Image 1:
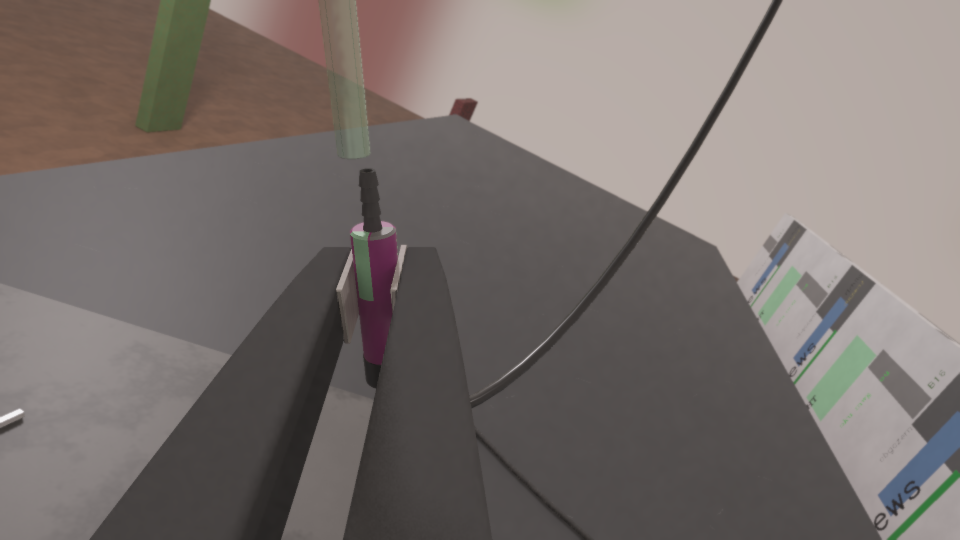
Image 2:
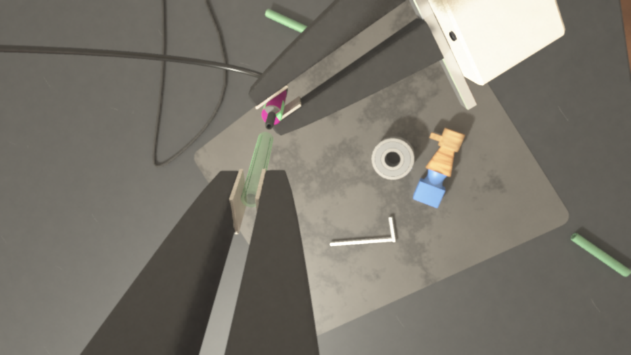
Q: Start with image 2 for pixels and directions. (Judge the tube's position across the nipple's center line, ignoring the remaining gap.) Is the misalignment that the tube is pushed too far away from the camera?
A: Yes
